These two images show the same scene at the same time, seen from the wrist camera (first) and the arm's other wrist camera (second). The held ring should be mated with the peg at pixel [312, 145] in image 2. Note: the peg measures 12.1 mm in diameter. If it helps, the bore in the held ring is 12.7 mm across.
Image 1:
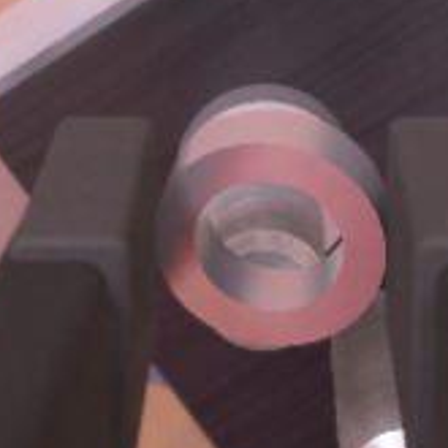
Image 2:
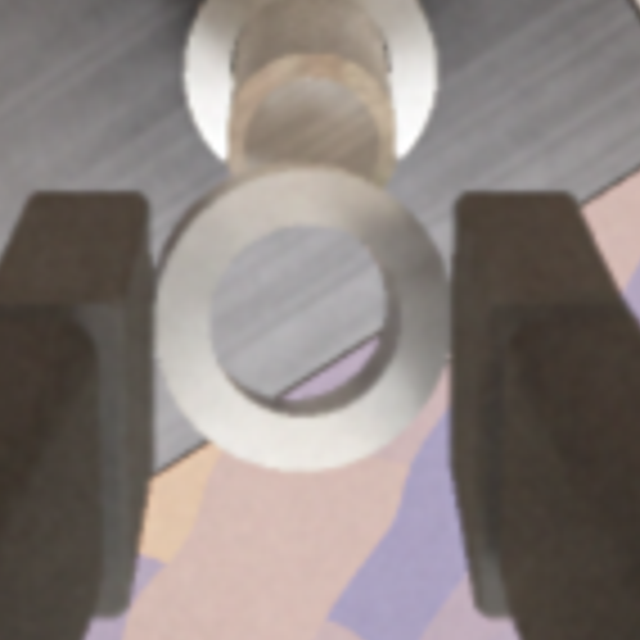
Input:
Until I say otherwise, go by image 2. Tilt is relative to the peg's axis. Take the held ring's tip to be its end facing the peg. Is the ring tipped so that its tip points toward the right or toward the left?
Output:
Its tip points toward the left.
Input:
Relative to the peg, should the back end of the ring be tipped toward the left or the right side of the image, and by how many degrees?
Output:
Toward the left side, 8 degrees
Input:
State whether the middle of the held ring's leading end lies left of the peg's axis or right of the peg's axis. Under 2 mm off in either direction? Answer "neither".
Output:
neither
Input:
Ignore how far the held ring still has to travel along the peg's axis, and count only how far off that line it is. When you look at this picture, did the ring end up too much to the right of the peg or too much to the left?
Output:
left
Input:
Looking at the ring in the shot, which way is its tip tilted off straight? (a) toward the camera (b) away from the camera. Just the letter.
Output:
b
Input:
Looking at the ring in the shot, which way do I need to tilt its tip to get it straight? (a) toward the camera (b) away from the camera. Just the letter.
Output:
a
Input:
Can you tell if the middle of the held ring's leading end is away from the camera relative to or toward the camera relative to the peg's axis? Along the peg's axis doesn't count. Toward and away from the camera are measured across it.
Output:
away
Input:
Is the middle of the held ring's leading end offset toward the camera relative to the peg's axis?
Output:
no
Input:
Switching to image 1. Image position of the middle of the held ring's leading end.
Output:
(277, 207)
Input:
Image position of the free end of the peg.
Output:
(263, 297)
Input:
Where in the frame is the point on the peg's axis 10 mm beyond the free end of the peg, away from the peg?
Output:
(263, 355)
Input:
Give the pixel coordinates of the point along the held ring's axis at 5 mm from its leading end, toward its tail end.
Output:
(269, 240)
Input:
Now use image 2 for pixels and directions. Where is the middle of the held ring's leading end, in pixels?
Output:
(293, 306)
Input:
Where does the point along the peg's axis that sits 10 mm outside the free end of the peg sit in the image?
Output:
(312, 183)
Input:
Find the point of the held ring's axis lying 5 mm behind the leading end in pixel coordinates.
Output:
(304, 319)
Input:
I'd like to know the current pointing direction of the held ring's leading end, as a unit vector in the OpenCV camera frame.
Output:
[-0.14, -0.15, 0.98]
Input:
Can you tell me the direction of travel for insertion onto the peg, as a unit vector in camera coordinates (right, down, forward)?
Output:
[0.00, -0.30, 0.95]
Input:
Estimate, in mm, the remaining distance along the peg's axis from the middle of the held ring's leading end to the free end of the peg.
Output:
3.5 mm
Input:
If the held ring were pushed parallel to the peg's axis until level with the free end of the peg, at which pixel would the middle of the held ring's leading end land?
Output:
(293, 290)
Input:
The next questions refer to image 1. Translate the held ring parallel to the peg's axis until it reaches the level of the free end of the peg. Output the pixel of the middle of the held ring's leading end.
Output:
(277, 191)
